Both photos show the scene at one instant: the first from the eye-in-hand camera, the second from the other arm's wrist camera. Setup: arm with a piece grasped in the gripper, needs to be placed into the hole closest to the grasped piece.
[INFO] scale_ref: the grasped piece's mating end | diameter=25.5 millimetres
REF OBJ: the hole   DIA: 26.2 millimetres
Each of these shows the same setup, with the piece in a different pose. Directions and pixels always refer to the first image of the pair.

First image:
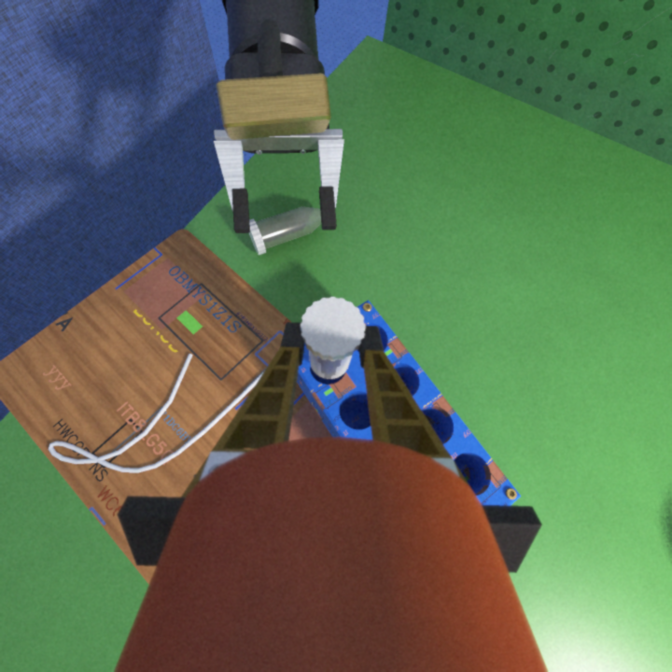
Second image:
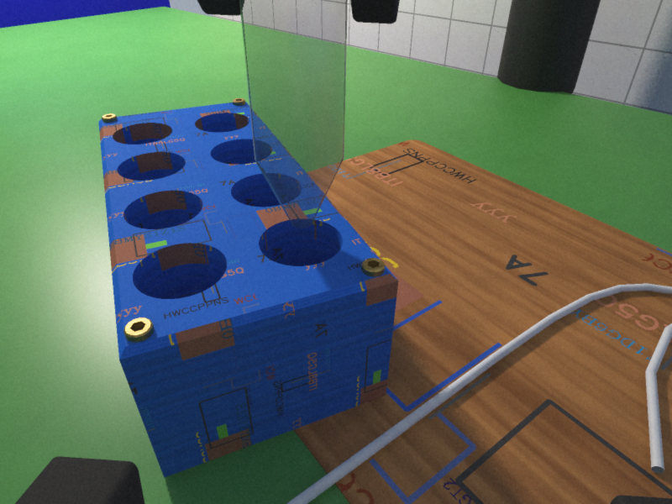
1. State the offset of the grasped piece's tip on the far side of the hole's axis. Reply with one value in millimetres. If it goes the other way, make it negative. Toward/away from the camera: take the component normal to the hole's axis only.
-3.4
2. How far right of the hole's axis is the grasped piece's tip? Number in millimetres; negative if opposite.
0.6
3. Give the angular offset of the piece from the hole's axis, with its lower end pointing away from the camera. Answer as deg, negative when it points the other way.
0
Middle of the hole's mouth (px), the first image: (328, 366)
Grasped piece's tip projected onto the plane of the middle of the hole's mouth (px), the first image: (328, 370)
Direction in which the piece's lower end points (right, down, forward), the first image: [-0.05, 0.36, 0.93]
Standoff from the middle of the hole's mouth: 4.3 mm

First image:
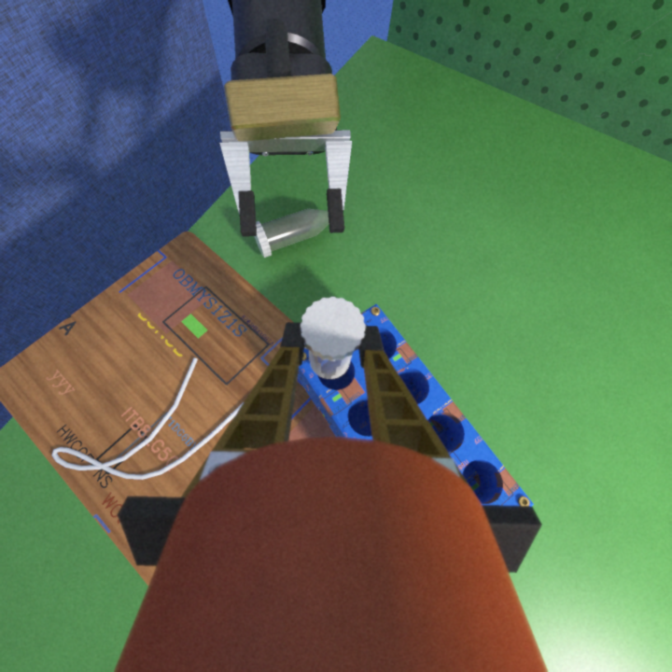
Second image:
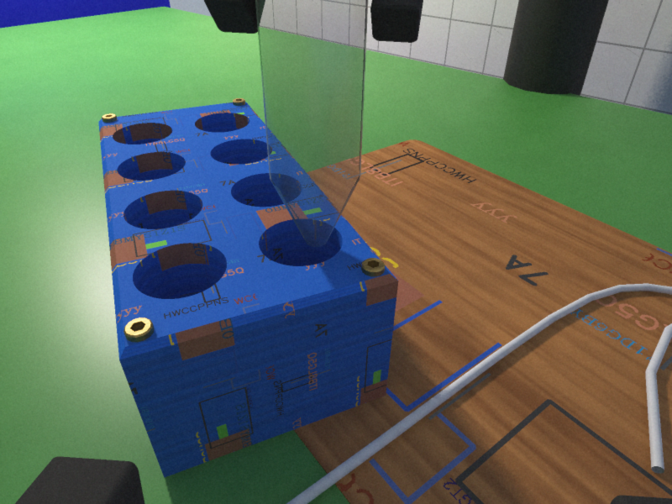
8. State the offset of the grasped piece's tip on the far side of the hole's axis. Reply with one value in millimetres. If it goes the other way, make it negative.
0.5
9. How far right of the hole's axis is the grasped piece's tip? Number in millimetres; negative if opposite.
-5.3
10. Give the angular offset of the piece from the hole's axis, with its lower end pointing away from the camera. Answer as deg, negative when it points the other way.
0
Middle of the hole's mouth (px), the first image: (336, 371)
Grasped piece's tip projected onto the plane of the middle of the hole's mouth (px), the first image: (328, 369)
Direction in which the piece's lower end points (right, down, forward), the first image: [-0.05, 0.36, 0.93]
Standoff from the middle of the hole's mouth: 1.3 mm
